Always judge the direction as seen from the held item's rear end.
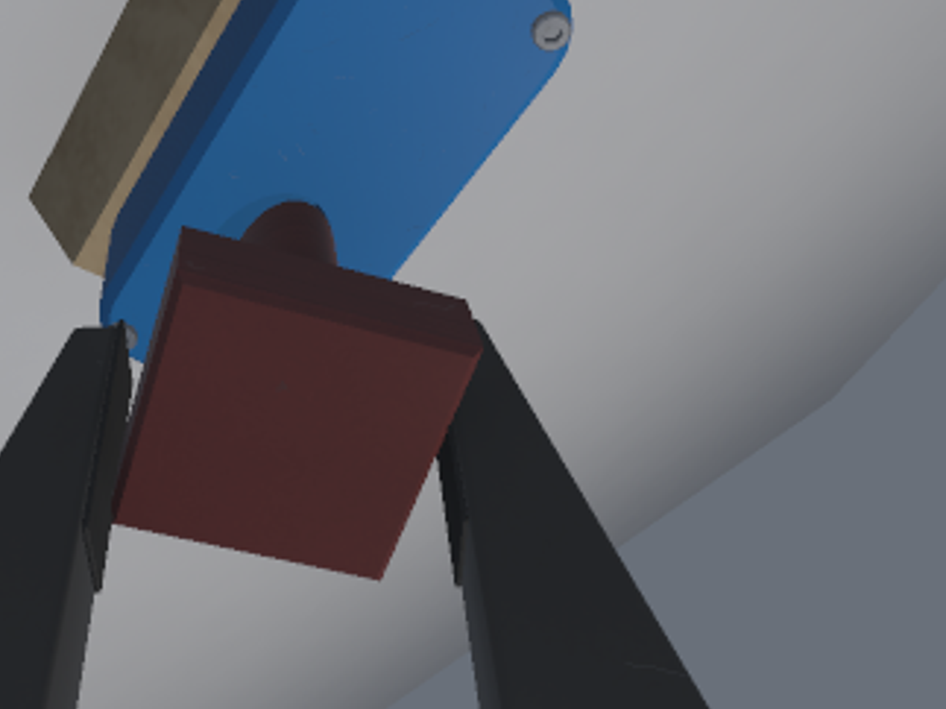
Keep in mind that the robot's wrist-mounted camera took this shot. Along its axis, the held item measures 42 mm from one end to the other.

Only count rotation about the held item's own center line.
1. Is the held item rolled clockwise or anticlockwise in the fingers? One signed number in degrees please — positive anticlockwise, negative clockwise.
-18

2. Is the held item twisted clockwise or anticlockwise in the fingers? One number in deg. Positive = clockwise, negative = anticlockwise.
18
